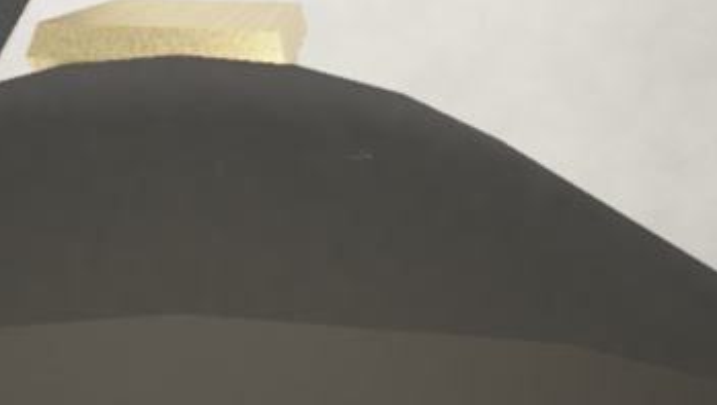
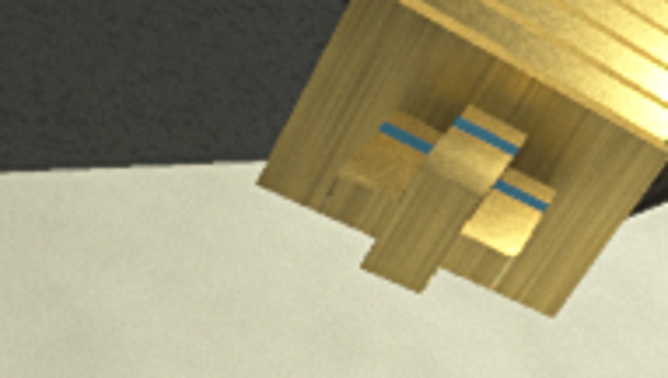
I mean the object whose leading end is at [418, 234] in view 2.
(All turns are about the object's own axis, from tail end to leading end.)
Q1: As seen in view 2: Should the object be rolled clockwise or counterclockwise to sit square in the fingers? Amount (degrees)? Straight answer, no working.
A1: Clockwise, 15°
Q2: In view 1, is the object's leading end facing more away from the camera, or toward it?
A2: Away
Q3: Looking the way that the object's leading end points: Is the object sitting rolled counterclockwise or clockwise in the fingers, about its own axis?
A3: Clockwise
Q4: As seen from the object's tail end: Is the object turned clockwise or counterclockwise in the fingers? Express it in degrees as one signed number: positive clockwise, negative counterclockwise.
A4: 15
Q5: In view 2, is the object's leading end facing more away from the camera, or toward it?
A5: Toward
